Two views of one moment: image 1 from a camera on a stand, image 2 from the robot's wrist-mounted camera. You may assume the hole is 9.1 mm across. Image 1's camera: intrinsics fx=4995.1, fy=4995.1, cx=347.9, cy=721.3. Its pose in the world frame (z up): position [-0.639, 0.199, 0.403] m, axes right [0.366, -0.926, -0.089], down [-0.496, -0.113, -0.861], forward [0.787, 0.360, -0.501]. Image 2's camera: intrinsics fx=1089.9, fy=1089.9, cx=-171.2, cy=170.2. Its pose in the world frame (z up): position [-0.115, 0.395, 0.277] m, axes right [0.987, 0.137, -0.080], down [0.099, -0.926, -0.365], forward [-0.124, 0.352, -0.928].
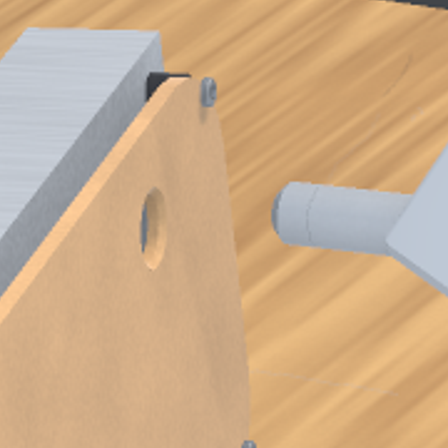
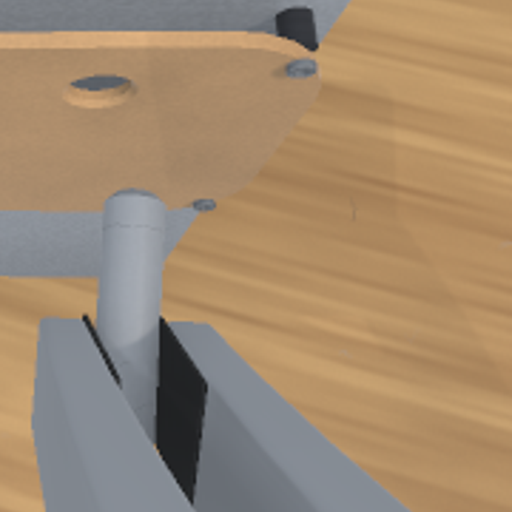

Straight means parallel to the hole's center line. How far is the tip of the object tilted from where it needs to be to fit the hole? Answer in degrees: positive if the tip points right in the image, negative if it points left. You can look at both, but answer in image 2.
+7°
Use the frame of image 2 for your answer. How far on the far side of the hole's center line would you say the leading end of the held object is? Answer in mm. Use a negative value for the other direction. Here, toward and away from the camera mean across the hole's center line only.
-0.5
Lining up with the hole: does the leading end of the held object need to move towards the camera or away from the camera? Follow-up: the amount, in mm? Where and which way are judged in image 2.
Away, 0.5 mm
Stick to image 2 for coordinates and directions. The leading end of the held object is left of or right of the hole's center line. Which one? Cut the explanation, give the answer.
Right
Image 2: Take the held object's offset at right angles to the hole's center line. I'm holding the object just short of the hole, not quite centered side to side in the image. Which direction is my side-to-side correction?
Leftward.
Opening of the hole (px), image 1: (153, 228)
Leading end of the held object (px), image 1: (279, 211)
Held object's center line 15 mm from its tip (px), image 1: (384, 223)
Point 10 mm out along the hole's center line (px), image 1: (226, 230)
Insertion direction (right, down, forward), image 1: [-0.96, -0.06, 0.28]
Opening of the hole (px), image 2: (99, 92)
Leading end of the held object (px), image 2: (135, 195)
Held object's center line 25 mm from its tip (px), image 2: (124, 374)
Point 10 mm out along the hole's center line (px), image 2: (103, 155)
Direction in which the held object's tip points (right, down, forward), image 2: [0.15, -0.93, 0.33]
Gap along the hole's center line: 16.4 mm
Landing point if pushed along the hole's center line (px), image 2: (127, 88)
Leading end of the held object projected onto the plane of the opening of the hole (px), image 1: (161, 207)
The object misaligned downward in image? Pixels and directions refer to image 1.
No
